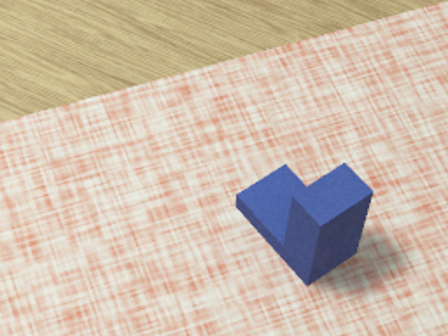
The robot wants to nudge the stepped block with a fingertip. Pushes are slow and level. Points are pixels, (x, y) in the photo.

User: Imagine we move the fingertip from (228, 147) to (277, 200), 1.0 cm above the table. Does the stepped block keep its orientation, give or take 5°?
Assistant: Yes
